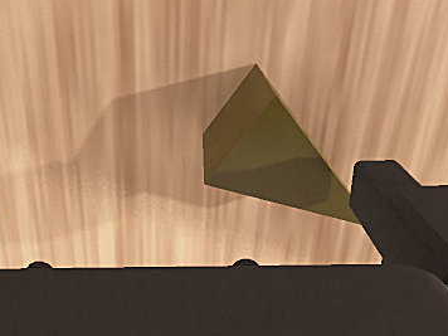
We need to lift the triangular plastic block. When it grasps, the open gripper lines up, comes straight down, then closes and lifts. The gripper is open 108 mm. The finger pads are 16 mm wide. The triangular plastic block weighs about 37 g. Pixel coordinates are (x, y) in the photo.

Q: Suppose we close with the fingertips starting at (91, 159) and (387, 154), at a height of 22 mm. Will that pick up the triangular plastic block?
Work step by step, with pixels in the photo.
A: Way in: clear.
The fingers overlap it by 17 mm from their tips.
Width at the pads: 43 mm
Once gripped, the pads press on it about 5° from head-on.
Weight: about 37 g
Center of mass: (274, 145), 5 mm horizontally from the middle of where it's gripped
The pads can hold that.
Answer: Yes
